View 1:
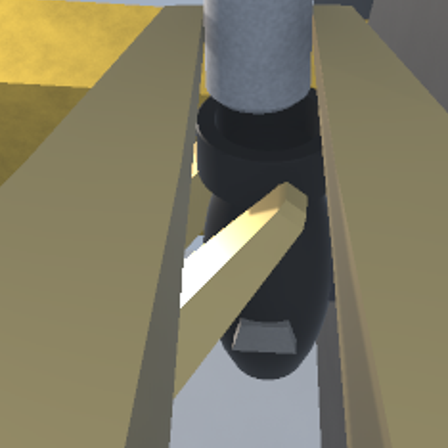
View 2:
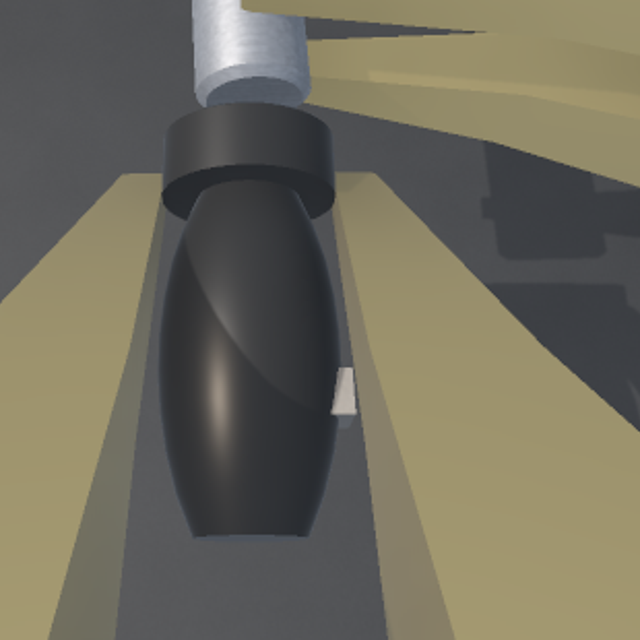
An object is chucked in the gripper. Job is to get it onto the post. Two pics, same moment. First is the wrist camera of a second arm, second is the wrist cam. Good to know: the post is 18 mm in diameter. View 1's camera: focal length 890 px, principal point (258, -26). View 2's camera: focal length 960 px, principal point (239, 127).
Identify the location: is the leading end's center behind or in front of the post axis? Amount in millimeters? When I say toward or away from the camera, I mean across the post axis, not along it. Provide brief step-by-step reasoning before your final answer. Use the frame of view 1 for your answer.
View 1: leading end at (269, 117), post at (258, 91)
View 2: leading end at (248, 140), post at (254, 100)
Let g be the gap along the axis, d the offset away from view 1's camera, and s the offset to the right in view 1
s ≈ 2.0 mm
In view 1 it looks 4.6 mm out along the axis: 0.87 g - 0.49 d = 4.6
In view 2 it looks -1.3 mm across the axis (right is positive): -1.0 d - 0.09 s = -1.3
Solving: g = 5.9 mm, d = 1.1 mm
Answer: 1.1 mm behind

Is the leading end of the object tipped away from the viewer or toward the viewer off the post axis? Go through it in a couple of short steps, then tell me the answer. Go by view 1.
Leading end at (269, 117)
50 mm back along its center line: (267, 326)
If it were straight, that would be at (267, 337)
The difference has a component of 10.5 px away from the viewer
At about 3.78 px/mm, that's 10.5 / 3.78 = 2.8 mm
Its tail end leans asin(2.8 / 50) = 3° that way, so its leading end points toward the viewer
Answer: toward

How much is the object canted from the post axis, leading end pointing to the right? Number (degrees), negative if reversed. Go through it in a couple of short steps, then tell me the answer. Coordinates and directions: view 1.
Leading end at (269, 117)
50 mm back along its center line: (267, 326)
If it were straight, that would be at (267, 337)
The difference has a component of 0.5 px to the right
At about 5.05 px/mm, that's 0.5 / 5.05 = 0.1 mm
Its tail end leans asin(0.1 / 50) = 0° that way
Answer: 0

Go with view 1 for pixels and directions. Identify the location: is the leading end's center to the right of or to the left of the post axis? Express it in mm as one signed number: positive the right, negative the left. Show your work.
Leading end at (269, 117), post at (258, 91)
Gap along the axis ≈ 5.9 mm
Pushed straight on, it lands at (269, 87)
Its miss has a component of 11.6 px to the right
Scale that way ≈ 5.8 px/mm
Offset = 11.6 / 5.8 = 2.0 mm
Answer: 2.0
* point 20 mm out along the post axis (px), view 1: (257, 188)
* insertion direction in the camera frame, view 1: [0.00, -0.93, -0.38]
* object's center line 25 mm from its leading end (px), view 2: (249, 299)
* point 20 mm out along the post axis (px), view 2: (262, 221)
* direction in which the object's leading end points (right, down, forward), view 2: [0.00, -0.90, 0.44]
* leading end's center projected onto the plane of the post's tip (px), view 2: (246, 106)

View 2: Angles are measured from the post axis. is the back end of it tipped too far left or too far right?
left

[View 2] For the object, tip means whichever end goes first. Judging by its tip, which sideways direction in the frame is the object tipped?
Right
